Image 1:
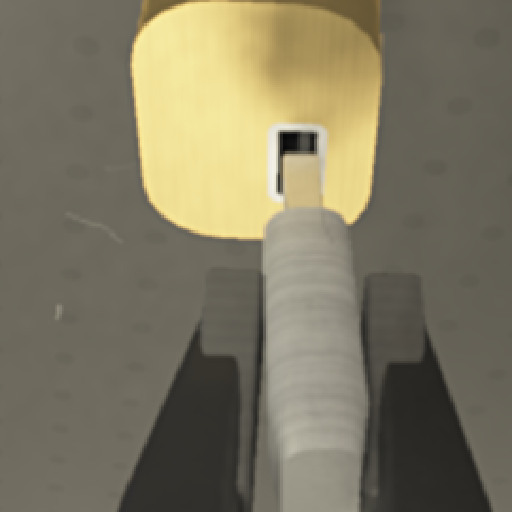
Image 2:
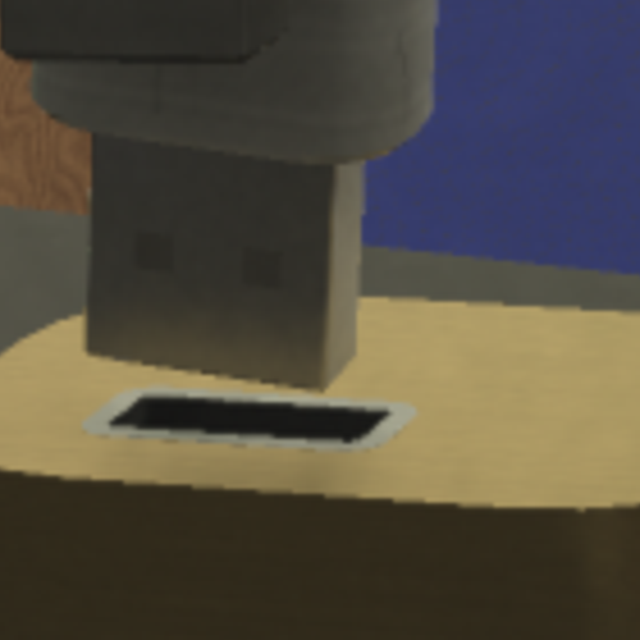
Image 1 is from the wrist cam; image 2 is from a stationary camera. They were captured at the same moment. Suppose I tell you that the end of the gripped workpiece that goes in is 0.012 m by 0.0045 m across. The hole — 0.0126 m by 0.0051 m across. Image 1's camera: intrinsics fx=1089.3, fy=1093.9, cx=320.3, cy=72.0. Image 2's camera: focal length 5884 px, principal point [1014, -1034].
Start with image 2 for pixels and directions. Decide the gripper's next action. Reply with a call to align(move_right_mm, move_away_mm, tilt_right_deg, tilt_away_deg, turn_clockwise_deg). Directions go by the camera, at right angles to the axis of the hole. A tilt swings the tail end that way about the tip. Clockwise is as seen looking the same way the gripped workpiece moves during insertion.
align(1.3, 0.1, -3, 6, 1)
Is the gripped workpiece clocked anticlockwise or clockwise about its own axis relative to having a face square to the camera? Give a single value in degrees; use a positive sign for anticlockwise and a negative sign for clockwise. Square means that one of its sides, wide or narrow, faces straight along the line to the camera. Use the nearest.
-19.4
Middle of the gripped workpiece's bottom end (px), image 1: [300, 188]
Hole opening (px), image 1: [296, 164]
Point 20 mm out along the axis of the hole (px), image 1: [290, 293]
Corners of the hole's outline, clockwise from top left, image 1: [277, 129], [318, 131], [314, 196], [276, 195]
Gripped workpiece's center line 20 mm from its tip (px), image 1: [308, 311]
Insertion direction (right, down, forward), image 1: [0.02, -0.68, 0.73]
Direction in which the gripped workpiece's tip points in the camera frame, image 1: [-0.06, -0.61, 0.79]
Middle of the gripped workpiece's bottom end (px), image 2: [219, 358]
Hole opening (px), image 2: [249, 419]
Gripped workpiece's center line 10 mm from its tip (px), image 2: [228, 155]
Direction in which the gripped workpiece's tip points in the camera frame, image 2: [-0.06, 0.98, 0.16]
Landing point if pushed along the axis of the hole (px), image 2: [221, 421]
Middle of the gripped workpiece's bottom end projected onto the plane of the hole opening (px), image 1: [301, 170]
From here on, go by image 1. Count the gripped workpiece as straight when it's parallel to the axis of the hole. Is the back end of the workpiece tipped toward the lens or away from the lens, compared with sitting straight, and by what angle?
Toward the lens, 5.5°
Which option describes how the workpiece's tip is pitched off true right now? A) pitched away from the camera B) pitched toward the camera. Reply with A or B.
A
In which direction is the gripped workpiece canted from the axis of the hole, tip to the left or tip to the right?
Left
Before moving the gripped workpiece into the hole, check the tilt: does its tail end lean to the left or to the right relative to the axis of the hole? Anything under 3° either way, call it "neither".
Right
